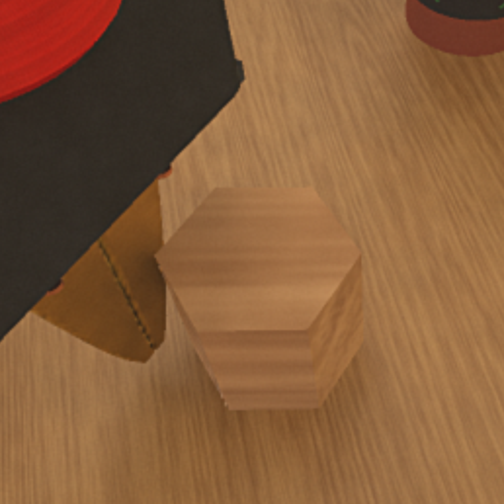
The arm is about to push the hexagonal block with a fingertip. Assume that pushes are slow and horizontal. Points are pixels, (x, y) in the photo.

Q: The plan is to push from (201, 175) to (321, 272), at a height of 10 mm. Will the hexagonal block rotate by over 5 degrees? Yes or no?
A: Yes

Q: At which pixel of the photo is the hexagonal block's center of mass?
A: (269, 302)
